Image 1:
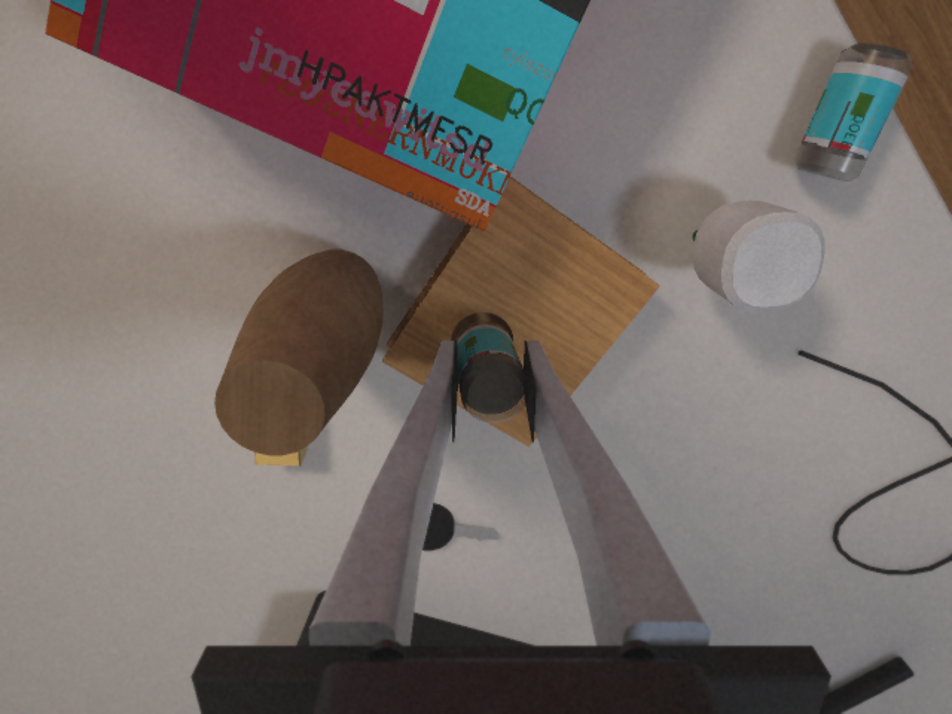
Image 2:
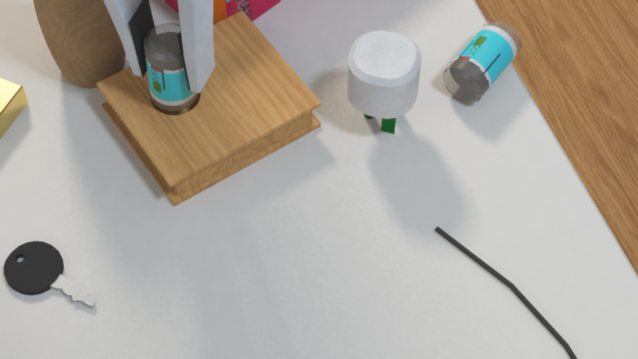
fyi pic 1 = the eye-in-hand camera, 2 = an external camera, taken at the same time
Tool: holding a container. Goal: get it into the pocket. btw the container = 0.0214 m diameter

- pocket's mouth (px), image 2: (175, 95)
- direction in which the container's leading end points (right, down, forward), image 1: [-0.09, -0.39, 0.91]
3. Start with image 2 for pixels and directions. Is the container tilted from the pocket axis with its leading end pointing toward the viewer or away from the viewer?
away
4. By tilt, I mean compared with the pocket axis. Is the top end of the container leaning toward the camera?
Yes
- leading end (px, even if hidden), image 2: (174, 94)
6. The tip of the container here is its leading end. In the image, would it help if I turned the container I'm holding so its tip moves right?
Yes
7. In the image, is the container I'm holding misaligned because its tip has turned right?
No
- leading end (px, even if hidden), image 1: (482, 346)
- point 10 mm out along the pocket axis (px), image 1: (483, 352)
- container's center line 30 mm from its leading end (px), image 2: (170, 53)
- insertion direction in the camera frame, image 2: [0.00, 0.56, 0.83]
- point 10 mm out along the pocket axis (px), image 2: (173, 81)
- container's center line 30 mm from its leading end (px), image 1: (492, 382)
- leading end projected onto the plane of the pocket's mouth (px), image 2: (174, 97)
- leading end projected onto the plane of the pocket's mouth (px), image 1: (482, 344)
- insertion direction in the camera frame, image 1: [-0.05, -0.39, 0.92]
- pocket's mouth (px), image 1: (482, 342)
